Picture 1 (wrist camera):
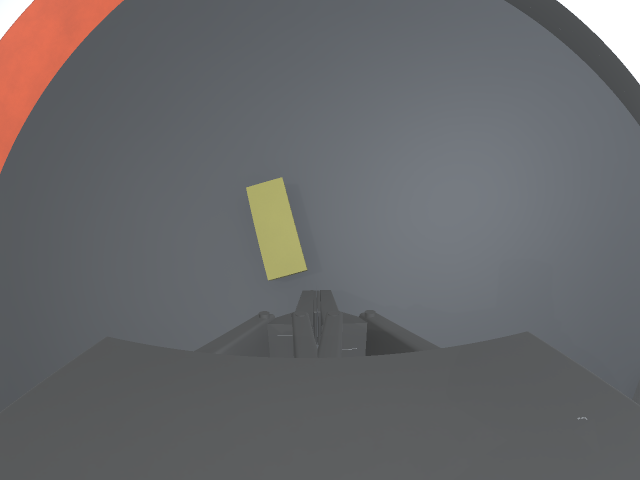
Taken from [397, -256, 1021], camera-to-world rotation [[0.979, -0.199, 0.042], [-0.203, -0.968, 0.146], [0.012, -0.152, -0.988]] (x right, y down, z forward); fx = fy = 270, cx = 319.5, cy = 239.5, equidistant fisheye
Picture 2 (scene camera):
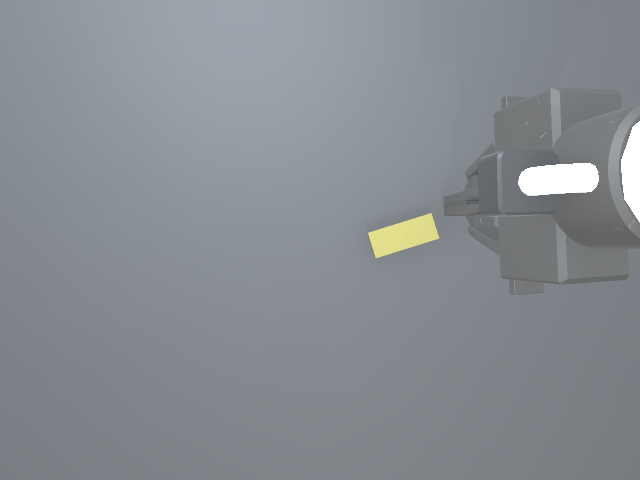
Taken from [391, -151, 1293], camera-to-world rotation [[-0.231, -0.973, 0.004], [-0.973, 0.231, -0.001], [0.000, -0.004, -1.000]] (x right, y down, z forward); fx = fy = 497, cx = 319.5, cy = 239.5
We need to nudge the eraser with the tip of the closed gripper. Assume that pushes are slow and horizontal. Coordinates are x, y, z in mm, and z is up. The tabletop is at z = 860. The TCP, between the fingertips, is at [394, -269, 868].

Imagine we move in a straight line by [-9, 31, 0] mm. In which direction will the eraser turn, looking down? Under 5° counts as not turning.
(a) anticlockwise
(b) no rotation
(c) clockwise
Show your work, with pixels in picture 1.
The push goes from [317, 304] to [290, 254].
In picture 1, it goes mostly up.
The center of mass is at [276, 229].
The push's line passes through the center of mass.
Pushing up, through the center of mass, slides it with almost no turn.
Answer: b

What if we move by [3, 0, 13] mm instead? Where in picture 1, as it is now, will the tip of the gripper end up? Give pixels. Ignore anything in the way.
[323, 305]
